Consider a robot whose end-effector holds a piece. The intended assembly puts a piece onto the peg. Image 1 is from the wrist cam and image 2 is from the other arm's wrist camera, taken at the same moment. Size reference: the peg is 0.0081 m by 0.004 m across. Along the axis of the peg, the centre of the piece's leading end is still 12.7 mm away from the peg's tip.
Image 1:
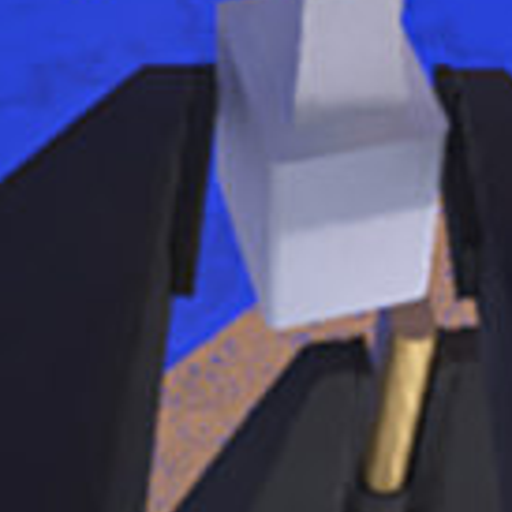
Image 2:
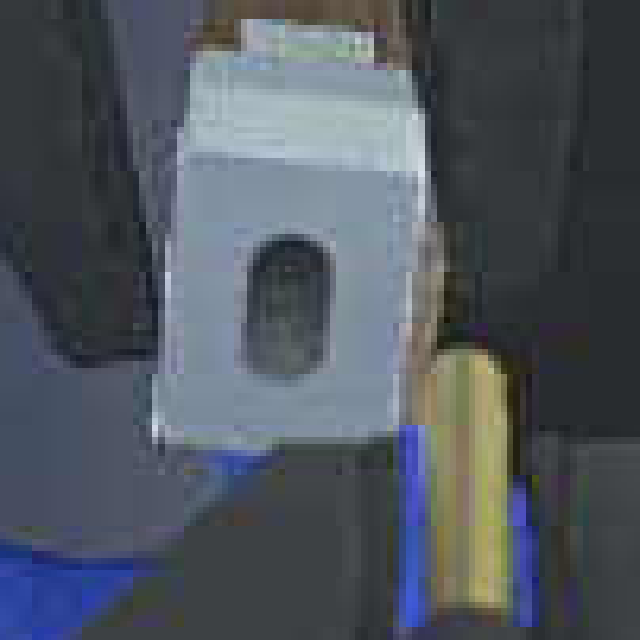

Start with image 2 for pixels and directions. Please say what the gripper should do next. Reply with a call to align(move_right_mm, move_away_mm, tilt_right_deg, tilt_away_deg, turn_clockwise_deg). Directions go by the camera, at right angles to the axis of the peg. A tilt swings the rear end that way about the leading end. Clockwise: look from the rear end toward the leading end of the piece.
align(9.4, 0.1, 2, -3, 7)
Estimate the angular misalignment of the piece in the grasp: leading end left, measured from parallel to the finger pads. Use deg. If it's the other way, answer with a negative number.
1
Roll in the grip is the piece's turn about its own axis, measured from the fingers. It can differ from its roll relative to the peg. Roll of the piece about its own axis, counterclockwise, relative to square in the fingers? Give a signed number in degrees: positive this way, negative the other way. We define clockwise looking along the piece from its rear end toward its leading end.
17
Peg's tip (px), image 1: x=409, y=303
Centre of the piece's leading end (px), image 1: x=318, y=231
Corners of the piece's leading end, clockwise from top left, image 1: x=214, y=169, x=362, y=140, x=429, y=298, x=267, y=334
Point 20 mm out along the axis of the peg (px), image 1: x=438, y=160
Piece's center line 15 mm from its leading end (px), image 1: x=325, y=105
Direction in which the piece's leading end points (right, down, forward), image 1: [-0.04, 0.75, 0.66]
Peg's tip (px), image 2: x=463, y=423
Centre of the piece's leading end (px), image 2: x=287, y=310
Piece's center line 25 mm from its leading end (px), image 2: x=295, y=169
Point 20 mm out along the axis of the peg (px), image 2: x=460, y=269
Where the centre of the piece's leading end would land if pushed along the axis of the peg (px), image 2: x=274, y=411
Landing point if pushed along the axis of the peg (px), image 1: x=307, y=319
